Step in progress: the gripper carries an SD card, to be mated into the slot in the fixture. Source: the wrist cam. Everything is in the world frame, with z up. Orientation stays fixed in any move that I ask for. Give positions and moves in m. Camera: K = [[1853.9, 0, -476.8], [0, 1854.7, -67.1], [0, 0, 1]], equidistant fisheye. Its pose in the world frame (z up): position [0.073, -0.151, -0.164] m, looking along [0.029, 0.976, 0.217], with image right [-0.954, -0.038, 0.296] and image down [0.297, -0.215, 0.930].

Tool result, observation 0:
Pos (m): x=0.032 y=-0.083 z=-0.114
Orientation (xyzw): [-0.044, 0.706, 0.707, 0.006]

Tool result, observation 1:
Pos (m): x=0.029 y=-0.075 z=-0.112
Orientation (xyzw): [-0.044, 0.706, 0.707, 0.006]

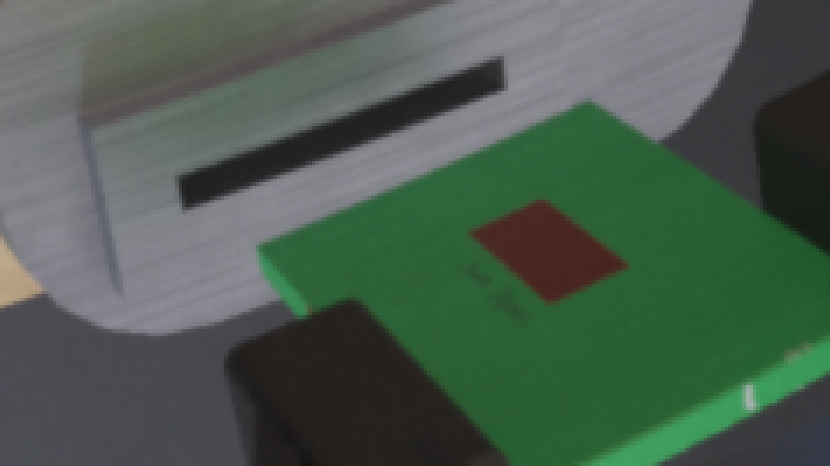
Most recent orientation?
[-0.044, 0.706, 0.707, 0.006]
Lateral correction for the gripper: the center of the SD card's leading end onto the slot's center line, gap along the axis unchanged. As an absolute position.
x=0.031 y=-0.075 z=-0.114
